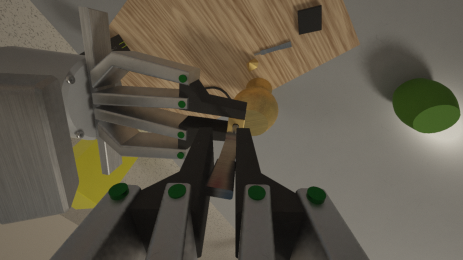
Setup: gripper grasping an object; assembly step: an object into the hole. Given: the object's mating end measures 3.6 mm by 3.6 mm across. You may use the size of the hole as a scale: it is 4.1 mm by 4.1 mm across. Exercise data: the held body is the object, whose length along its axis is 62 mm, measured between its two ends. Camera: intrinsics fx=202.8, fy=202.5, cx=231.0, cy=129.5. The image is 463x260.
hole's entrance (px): (235, 126)
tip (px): (235, 127)
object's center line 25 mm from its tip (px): (231, 144)
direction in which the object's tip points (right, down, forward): [0.11, -0.36, 0.93]
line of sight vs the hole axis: 21°
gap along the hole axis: 1 mm
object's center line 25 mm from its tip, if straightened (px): (231, 144)
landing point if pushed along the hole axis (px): (235, 126)
